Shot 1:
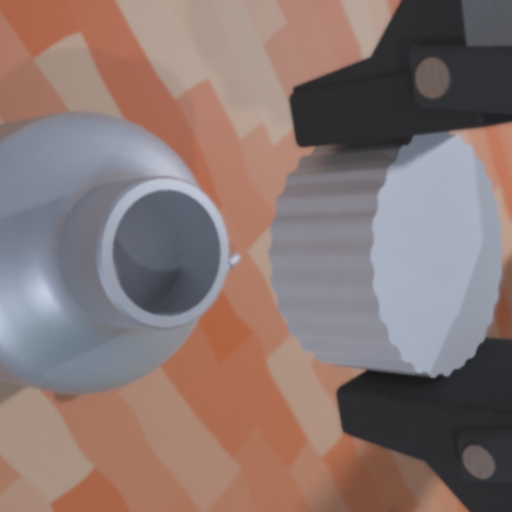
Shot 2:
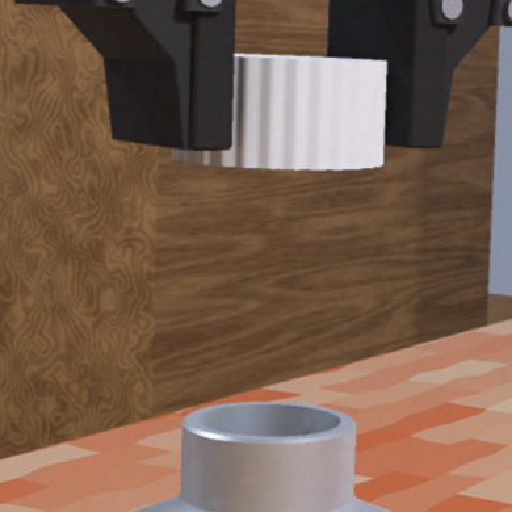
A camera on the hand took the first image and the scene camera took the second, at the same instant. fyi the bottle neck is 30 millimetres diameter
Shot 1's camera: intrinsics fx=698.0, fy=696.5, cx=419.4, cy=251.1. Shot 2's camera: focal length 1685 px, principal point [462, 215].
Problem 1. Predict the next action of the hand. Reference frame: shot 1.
It's lined up and straight, so slide it straight on.
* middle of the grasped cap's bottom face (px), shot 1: [351, 252]
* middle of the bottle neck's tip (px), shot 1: [170, 252]
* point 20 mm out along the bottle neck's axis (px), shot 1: [242, 253]
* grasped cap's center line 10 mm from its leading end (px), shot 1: [402, 252]
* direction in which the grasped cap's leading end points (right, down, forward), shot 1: [-0.83, 0.00, 0.55]
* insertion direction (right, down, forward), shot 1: [-0.83, 0.00, 0.55]
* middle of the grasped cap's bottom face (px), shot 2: [278, 160]
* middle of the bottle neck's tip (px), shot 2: [269, 419]
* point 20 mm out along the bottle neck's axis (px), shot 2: [273, 305]
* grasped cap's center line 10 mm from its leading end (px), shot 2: [279, 102]
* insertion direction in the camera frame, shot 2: [-0.04, 0.99, 0.10]
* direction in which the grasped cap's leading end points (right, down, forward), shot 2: [-0.04, 0.99, 0.10]
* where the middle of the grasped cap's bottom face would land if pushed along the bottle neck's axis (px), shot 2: [270, 419]
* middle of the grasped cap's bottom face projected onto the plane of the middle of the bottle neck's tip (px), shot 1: [170, 252]
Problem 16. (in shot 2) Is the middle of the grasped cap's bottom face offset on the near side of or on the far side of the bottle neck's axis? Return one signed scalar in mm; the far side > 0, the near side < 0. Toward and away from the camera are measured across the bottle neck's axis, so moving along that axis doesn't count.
+0.1
